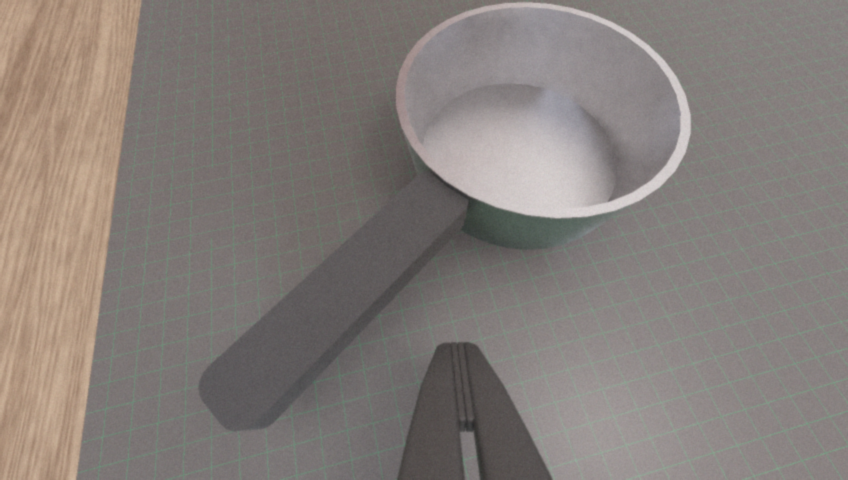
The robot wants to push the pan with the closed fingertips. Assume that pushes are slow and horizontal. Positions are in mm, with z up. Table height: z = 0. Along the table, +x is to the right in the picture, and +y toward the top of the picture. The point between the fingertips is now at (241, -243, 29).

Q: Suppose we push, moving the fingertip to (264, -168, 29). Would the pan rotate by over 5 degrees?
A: No.

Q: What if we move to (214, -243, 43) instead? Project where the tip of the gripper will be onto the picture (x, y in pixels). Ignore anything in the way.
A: (362, 338)

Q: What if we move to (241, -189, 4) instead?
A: (447, 231)

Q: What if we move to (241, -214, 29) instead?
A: (453, 261)
